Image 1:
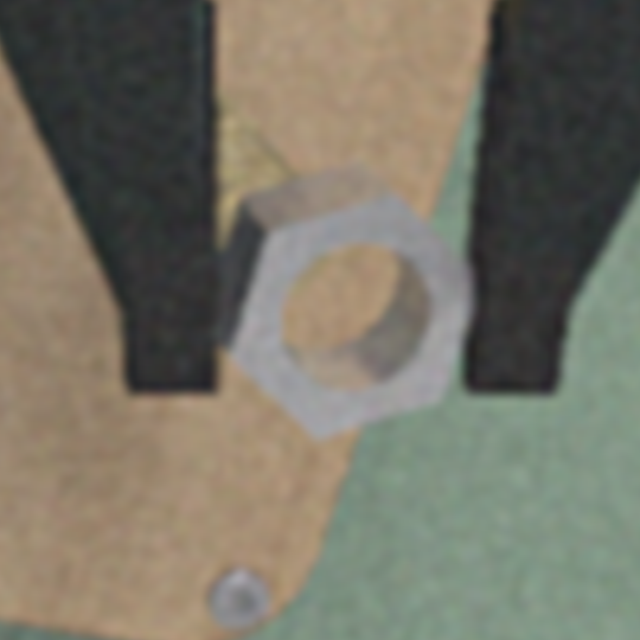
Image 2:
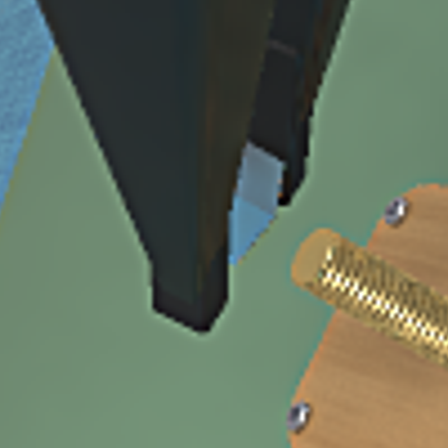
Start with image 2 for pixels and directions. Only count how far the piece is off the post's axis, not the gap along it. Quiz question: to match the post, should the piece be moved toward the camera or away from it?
Away from it
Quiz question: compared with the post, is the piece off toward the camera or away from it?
Toward it
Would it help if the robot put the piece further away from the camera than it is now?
Yes
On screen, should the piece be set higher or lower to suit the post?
lower
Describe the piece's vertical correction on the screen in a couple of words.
Move it down
